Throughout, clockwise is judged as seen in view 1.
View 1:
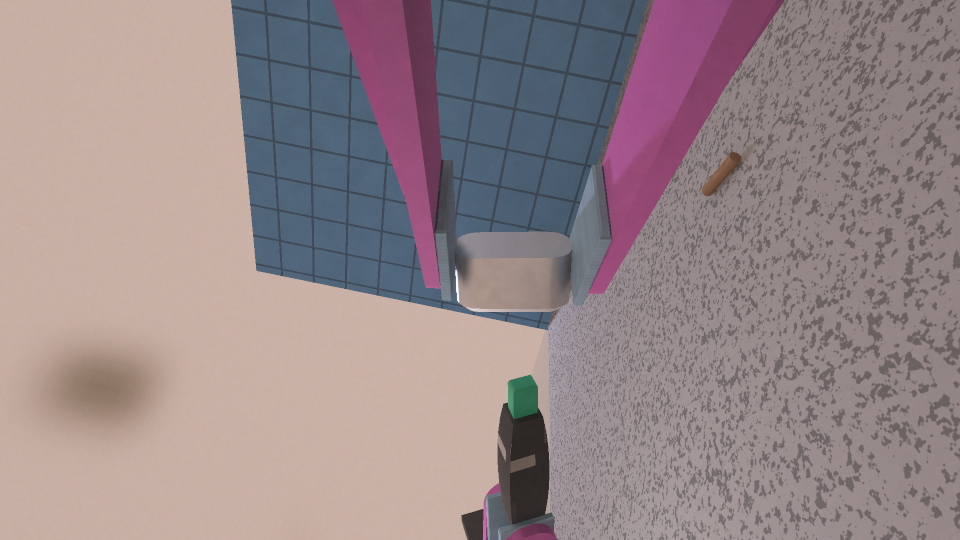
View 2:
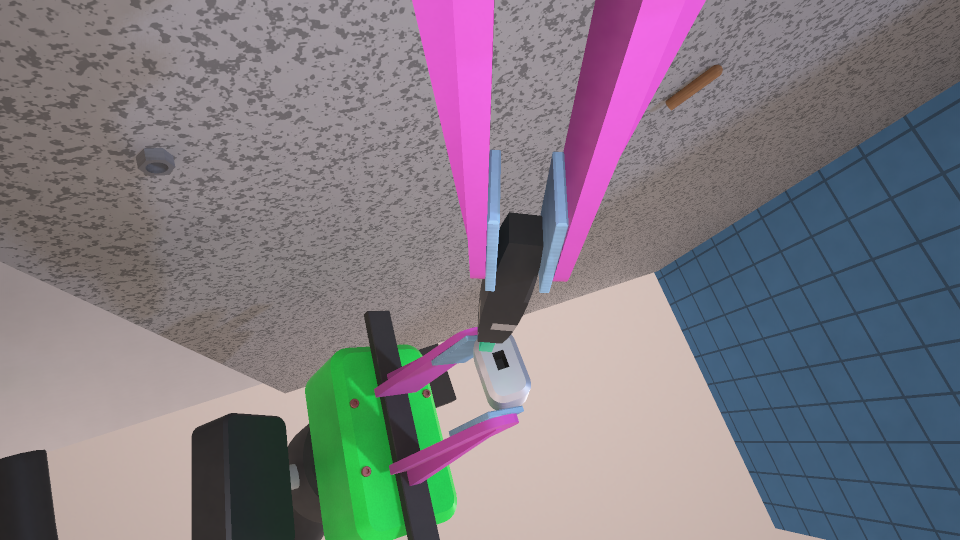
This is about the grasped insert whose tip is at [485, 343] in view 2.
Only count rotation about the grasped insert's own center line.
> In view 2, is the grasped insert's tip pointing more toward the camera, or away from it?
away
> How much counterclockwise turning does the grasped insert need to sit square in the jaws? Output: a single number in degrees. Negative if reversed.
0.1
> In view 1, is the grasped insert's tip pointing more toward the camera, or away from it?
toward
